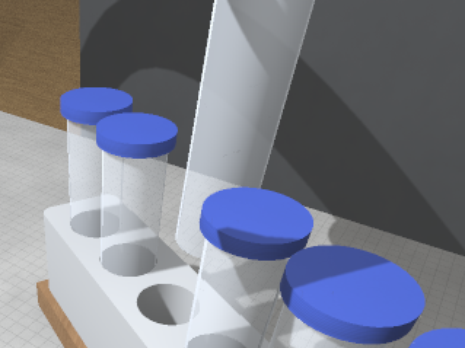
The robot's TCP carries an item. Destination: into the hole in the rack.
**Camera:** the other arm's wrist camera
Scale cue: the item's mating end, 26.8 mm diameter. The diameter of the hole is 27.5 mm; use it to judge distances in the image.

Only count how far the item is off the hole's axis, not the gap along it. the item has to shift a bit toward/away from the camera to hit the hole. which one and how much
toward, 7 mm
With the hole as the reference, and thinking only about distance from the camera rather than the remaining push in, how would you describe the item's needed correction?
Closer to the camera
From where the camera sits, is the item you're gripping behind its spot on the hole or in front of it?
Behind
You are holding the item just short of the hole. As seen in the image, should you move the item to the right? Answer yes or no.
No
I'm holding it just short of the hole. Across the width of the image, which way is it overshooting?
To the right.
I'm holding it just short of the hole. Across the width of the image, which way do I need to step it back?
To the left.
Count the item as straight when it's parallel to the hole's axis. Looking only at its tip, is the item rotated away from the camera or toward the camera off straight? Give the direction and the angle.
Away from the camera, 2°
